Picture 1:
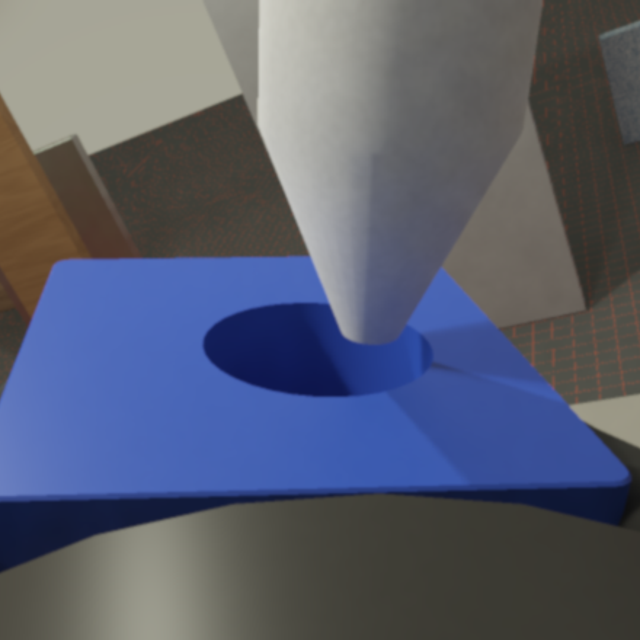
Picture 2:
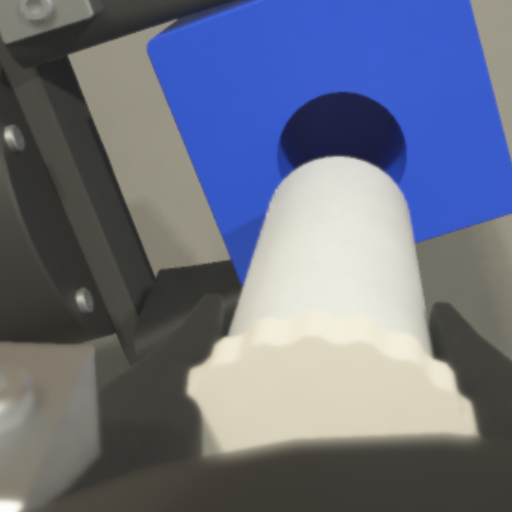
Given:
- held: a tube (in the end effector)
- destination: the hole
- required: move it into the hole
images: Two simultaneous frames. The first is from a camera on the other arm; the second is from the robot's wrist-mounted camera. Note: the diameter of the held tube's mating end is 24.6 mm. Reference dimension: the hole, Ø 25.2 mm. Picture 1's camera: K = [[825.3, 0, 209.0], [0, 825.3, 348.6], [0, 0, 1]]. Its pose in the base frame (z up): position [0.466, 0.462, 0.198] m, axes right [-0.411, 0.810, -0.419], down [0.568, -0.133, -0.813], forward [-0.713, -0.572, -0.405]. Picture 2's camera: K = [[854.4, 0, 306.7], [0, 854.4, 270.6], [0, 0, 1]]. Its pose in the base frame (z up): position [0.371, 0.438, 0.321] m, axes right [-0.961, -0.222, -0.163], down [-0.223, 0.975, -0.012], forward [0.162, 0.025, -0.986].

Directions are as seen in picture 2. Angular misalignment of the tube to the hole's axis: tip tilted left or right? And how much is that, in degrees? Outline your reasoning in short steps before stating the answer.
Tip at [340, 188]
50 mm back along its center line: [333, 293]
If it were straight, that would be at [347, 295]
The difference has a component of 14.2 px left
At about 7.12 px/mm, that's 14.2 / 7.12 = 2.0 mm
Its rear end leans asin(2.0 / 50) = 2° that way, so its tip points right
=> 2° right
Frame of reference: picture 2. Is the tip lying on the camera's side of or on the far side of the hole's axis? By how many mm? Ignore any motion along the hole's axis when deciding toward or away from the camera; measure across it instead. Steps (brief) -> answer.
Picture 2: tip at [340, 188], hole at [341, 156]
Picture 1: tip at [370, 332], hole at [316, 344]
Let g be the gap along the axis, d the offset away from picture 2's camera, and s the offset to the right in picture 2
s ≈ -0.7 mm
In picture 2 it looks 6.1 mm out along the axis: 0.26 g + 0.96 d + 0.01 s = 6.1
In picture 1 it looks 1.6 mm out along the axis: 0.91 g - 0.02 d + 0.41 s = 1.6
Solving: g = 2.2 mm, d = 5.8 mm
=> 5.8 mm to the far side
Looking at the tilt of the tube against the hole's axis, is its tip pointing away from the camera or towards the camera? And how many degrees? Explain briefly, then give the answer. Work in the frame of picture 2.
If it were straight, the tube would be seen about 17° from end-on
It's seen about 17° from end-on
Its rear end leans 17 - 17 = 0°
=> 0°
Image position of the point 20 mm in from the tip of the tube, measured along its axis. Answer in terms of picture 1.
[385, 145]
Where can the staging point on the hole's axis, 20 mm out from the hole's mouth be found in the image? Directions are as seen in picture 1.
[327, 162]
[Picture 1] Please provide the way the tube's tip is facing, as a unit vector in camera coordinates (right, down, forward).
[0.02, 0.89, 0.45]
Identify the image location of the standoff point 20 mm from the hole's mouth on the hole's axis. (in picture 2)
[344, 187]
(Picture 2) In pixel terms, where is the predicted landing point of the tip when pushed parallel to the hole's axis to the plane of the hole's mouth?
[340, 185]
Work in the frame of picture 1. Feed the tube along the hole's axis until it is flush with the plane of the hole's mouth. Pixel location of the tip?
[368, 350]
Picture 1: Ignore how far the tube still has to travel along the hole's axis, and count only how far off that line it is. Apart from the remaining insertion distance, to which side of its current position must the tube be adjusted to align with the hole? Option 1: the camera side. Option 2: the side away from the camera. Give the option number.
2
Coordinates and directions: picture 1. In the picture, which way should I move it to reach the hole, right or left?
left
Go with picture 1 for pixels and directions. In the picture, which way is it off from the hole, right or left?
right
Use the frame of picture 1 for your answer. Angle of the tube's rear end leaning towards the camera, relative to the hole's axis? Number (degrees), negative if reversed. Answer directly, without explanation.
2
